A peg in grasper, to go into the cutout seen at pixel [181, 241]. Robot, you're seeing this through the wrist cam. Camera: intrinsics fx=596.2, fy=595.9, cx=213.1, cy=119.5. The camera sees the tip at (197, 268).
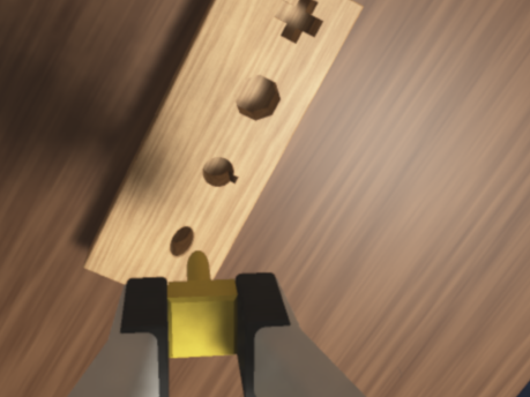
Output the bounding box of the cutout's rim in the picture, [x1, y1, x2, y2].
[169, 226, 193, 256]
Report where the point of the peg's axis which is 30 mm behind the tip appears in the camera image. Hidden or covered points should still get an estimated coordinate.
(202, 325)
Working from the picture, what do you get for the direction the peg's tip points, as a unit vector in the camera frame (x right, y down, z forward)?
[-0.07, -0.27, 0.96]
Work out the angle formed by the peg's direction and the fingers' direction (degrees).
0°
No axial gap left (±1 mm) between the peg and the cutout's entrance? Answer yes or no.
no
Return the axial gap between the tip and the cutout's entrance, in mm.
41.7 mm
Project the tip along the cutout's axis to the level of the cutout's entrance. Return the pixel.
(195, 214)
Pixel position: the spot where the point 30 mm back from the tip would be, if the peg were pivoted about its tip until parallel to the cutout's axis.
(200, 324)
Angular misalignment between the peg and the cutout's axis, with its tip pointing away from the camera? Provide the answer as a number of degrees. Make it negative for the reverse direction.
-1
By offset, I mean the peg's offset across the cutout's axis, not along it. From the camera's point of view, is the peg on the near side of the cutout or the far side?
The near side.
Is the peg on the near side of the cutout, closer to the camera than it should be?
Yes
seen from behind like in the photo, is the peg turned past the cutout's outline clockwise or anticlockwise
anticlockwise
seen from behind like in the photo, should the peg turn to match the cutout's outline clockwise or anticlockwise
clockwise
